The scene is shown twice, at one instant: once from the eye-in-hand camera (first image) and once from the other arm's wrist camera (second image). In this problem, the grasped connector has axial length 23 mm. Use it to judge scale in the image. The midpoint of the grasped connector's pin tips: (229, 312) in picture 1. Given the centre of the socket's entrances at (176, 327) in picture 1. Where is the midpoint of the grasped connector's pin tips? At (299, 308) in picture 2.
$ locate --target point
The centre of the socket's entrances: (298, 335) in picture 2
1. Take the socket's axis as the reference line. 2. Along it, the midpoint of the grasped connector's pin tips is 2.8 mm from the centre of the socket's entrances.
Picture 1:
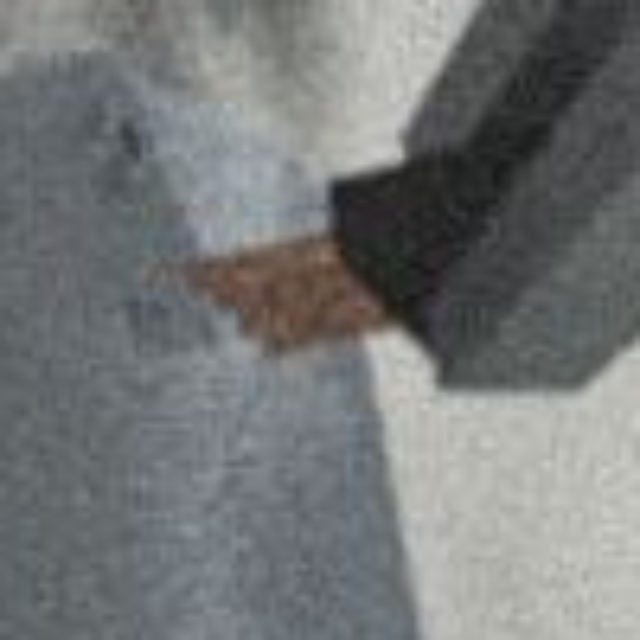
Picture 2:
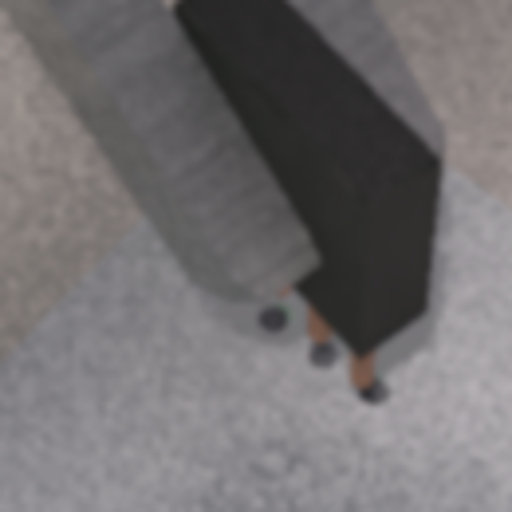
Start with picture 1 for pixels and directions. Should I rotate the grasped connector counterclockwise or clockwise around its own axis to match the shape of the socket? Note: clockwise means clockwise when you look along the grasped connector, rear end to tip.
counterclockwise
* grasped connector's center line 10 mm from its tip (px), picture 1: (431, 265)
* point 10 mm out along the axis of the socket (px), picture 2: (298, 243)
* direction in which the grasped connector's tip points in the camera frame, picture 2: [-0.03, 0.50, 0.87]
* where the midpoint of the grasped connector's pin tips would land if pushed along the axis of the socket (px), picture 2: (299, 333)
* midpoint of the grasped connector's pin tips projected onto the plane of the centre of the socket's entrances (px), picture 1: (175, 325)

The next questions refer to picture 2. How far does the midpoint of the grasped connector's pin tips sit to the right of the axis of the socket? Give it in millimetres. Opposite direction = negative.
0.0
